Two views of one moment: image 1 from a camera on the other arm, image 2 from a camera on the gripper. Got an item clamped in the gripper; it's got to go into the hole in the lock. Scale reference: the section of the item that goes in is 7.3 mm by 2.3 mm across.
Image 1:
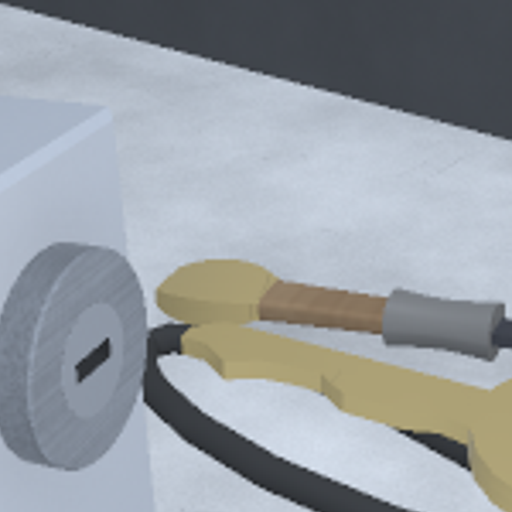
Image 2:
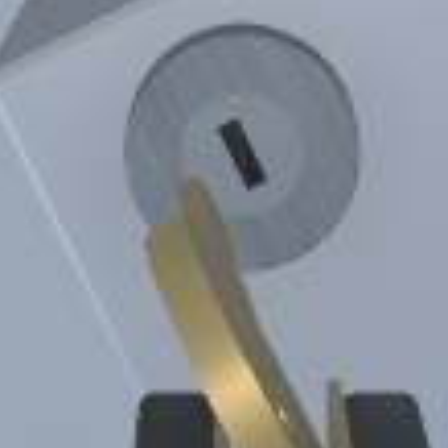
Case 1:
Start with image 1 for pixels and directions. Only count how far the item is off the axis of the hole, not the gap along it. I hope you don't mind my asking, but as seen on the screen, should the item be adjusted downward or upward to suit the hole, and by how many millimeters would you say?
Downward, 4.0 mm

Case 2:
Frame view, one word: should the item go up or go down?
down

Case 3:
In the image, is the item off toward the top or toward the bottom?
Top

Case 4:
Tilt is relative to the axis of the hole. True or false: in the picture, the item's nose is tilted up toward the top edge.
True

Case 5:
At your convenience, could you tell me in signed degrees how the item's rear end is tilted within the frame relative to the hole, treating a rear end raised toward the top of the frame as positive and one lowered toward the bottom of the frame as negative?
-5°

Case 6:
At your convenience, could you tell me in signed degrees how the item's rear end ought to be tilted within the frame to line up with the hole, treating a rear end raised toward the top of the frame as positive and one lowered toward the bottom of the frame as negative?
+5°

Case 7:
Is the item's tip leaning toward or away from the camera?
It's leaning toward the camera.

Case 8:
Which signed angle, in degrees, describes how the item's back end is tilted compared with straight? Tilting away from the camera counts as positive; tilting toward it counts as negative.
+3°

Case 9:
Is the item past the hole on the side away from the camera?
No

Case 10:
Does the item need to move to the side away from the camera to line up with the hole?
Yes
